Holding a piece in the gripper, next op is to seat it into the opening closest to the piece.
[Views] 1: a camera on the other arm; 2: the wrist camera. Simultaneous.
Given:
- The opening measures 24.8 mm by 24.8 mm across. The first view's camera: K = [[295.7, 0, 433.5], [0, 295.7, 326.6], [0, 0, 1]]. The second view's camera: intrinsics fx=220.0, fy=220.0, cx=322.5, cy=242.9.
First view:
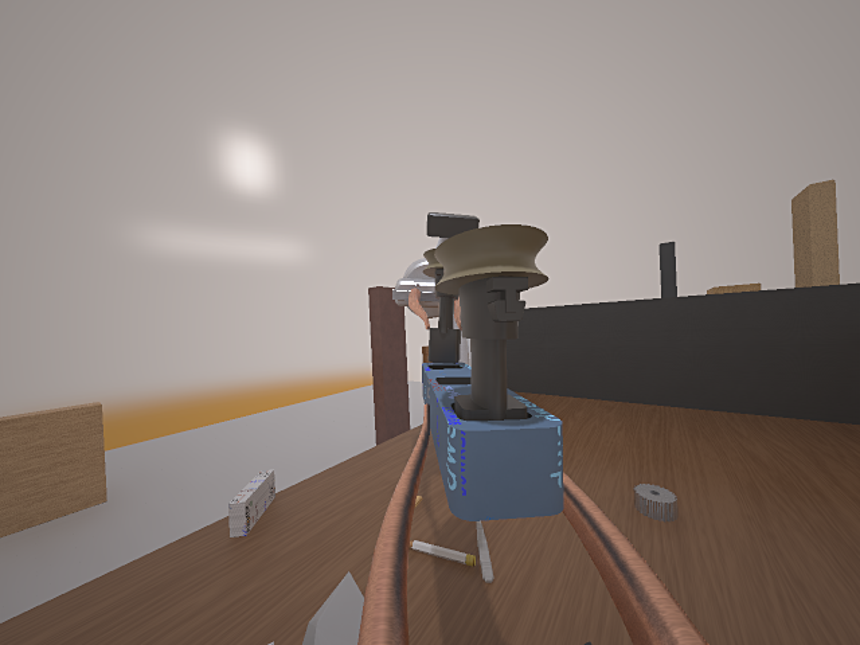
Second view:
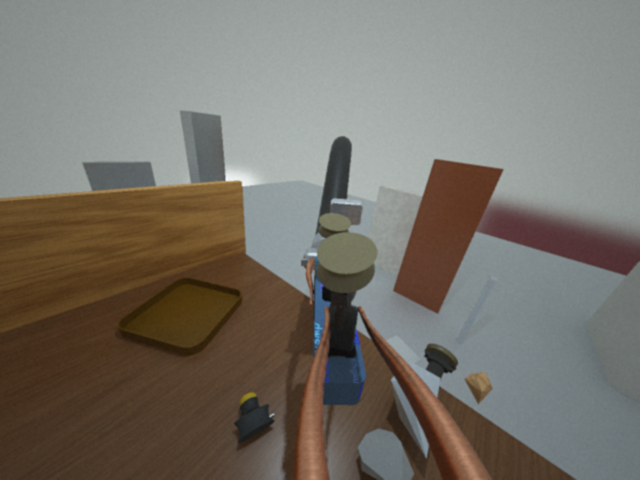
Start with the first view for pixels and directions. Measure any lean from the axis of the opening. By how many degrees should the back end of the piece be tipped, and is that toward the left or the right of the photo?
3°, toward the left.
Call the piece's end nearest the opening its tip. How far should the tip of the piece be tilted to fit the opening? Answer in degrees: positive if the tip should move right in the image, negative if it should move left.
+3°
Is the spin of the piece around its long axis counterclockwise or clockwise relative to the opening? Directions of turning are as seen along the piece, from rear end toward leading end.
clockwise
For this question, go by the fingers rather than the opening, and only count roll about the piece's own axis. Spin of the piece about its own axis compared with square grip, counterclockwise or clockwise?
clockwise
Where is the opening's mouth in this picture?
[445, 366]
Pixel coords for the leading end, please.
[444, 361]
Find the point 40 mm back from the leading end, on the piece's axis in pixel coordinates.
[446, 308]
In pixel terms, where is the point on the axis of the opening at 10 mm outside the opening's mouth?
[444, 353]
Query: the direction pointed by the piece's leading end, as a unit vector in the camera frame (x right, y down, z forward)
[-0.04, 1.00, 0.01]
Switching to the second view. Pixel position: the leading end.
[340, 337]
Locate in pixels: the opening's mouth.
[339, 343]
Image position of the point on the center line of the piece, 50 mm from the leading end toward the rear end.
[344, 285]
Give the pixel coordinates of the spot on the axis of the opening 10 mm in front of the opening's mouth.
[340, 334]
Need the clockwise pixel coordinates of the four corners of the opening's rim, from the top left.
[323, 330], [352, 331], [357, 358], [323, 357]
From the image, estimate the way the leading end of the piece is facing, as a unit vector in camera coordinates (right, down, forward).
[-0.02, 0.90, 0.44]
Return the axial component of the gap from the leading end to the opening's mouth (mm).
4.3 mm
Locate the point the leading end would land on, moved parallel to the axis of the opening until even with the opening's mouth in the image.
[340, 341]
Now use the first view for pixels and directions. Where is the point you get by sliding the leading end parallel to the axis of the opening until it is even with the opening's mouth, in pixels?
[444, 367]
